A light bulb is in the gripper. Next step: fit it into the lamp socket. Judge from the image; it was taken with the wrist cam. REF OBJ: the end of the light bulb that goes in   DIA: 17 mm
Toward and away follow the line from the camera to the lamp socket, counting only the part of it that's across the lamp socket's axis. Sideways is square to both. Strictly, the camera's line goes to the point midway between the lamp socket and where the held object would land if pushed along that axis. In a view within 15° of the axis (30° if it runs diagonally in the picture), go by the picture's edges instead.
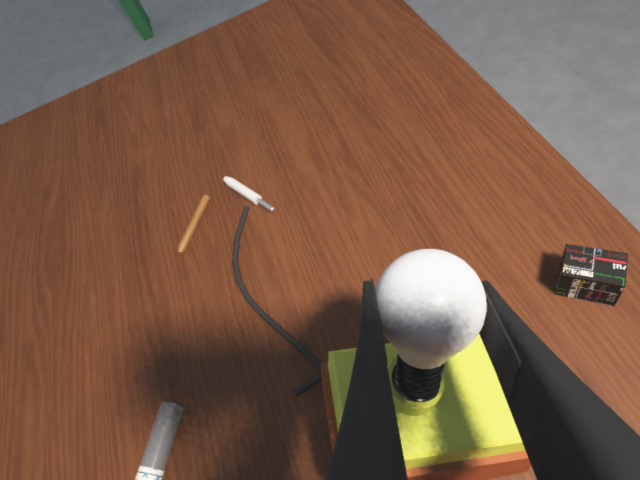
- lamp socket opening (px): [415, 378]
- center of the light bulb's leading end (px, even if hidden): [416, 385]
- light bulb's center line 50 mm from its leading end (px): [432, 274]
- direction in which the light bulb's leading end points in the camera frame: [0.00, 0.86, 0.50]
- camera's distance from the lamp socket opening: 19.4 cm
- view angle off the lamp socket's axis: 23°
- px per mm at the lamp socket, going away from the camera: 2.4
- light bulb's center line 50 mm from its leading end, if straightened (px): [444, 324]
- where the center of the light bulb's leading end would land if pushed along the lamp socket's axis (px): [414, 389]
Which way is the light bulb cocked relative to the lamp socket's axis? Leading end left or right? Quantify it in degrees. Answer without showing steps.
right, 11°
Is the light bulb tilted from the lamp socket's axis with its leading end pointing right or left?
right
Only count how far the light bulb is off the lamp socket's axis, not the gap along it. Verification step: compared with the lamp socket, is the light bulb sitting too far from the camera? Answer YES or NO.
NO
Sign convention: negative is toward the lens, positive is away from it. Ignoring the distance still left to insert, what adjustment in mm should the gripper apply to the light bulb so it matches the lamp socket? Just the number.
4
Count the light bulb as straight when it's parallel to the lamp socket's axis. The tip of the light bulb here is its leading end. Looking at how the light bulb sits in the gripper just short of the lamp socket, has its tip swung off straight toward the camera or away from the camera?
Its tip has swung 21° toward the camera.
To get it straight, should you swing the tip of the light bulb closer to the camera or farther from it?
farther
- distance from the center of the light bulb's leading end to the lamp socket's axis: 4 mm
